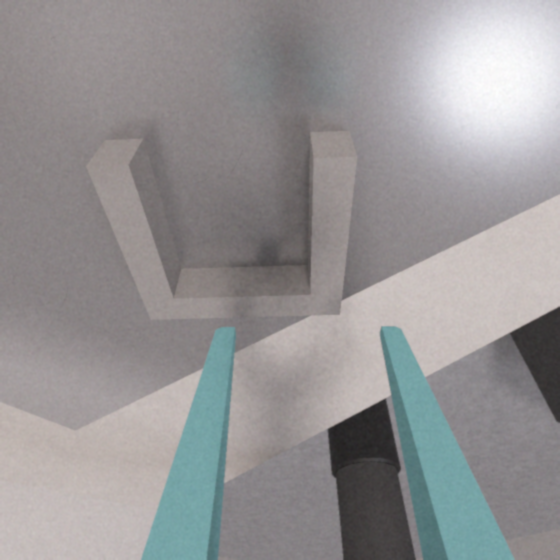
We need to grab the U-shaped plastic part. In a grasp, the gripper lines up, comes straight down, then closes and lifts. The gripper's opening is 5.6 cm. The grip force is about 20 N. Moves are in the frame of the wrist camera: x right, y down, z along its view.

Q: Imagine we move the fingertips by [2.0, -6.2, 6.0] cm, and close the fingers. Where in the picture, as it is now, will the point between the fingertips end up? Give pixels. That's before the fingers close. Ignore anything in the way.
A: [336, 201]

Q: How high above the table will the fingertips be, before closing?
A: 2.3 cm

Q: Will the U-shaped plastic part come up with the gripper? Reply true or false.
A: true
